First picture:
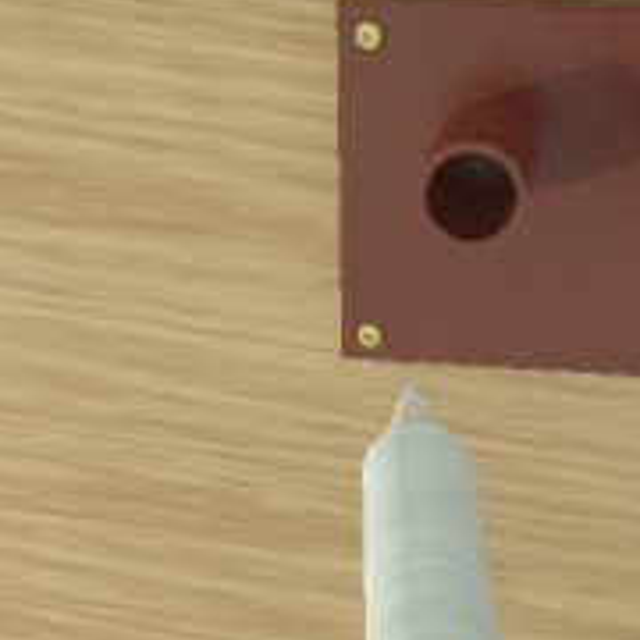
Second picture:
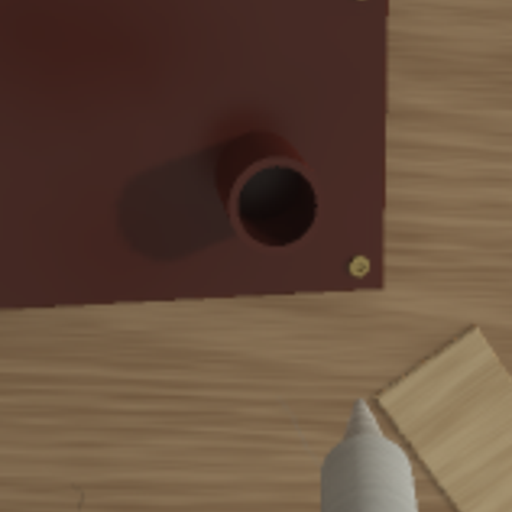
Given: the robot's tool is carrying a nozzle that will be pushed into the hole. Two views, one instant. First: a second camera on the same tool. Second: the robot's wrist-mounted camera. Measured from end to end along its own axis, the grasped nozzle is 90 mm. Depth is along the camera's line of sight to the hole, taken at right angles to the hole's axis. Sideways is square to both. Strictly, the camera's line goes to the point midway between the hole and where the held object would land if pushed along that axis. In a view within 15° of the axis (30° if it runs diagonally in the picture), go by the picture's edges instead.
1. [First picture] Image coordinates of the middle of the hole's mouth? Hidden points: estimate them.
(471,197)
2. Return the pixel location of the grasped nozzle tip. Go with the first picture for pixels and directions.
(410,390)
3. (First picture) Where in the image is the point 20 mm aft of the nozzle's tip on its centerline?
(416,469)
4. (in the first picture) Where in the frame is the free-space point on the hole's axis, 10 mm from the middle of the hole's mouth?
(464,219)
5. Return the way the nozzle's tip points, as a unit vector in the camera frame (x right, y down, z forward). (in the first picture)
[-0.02, -0.51, 0.86]
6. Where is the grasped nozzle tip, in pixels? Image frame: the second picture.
(360,404)
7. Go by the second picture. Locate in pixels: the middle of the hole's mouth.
(277,206)
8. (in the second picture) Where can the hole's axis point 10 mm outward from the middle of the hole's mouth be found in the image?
(285,220)
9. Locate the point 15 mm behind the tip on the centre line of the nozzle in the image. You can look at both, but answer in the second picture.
(364,455)
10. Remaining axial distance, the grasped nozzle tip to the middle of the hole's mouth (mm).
82.2 mm
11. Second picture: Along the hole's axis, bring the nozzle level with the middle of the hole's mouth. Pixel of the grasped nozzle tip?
(271,238)
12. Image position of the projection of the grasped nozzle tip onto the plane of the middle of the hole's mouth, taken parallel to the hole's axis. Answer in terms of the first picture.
(479,162)
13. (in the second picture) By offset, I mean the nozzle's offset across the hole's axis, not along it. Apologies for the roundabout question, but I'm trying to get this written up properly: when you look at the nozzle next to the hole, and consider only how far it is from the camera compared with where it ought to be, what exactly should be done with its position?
Move it closer to the camera
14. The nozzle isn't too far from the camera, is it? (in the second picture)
Yes, it is.
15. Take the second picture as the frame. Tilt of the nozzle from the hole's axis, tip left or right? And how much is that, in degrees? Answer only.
9° right
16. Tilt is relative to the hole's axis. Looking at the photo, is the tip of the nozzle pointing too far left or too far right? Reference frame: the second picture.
It's pointing too far right.
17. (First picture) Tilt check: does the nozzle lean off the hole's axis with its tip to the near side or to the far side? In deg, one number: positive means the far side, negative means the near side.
5
